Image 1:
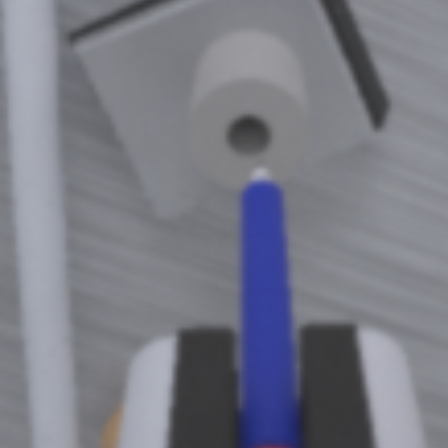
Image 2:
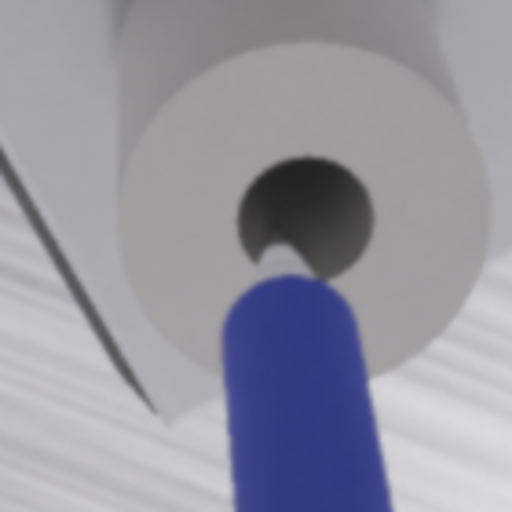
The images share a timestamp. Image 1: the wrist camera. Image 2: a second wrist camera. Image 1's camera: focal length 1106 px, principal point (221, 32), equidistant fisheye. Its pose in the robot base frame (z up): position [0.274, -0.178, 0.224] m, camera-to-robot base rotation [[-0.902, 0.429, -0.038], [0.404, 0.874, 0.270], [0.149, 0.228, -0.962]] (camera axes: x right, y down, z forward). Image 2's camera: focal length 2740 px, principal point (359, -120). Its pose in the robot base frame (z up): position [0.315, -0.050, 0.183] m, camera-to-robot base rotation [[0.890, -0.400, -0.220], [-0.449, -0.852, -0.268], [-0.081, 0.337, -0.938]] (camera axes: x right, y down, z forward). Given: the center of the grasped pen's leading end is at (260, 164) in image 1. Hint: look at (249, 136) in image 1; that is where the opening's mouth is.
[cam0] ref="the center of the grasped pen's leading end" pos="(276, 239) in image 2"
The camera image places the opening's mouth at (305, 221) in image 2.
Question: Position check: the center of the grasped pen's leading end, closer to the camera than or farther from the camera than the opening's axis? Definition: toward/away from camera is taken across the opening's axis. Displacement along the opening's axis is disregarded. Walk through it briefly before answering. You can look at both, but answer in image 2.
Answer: Image 2: leading end at (276, 239), opening at (305, 221)
Image 1: leading end at (260, 164), opening at (249, 136)
Let g be the gap along the axis, d the offset away from image 2's camera, and s the offset to the right in image 2
s ≈ -1.8 mm
In image 2 it looks 0.7 mm out along the axis: 0.38 g + 0.93 d + 0.01 s = 0.7
In image 1 it looks 4.9 mm out along the axis: 0.39 g - 0.92 d + 0.08 s = 4.9
Solving: g = 7.5 mm, d = -2.3 mm
Answer: Closer
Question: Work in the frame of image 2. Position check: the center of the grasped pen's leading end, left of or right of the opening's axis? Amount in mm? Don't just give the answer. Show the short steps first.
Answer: Leading end at (276, 239), opening at (305, 221)
Gap along the axis ≈ 7.5 mm
Pushed straight in, it lands at (268, 190)
Its miss has a component of 31.1 px left
Scale that way ≈ 17.34 px/mm
Offset = 31.1 / 17.34 = 1.8 mm
Answer: Left, 1.8 mm
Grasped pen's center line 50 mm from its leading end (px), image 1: (266, 323)
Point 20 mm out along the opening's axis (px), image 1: (249, 184)
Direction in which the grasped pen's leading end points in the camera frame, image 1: [0.02, -0.31, 0.95]
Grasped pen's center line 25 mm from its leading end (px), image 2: (304, 445)
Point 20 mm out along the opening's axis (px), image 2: (332, 369)
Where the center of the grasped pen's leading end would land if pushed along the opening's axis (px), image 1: (260, 146)
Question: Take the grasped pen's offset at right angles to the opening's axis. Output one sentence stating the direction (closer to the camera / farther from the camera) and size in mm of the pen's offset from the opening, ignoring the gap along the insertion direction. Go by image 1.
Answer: The pen is 2.1 mm farther from the camera.
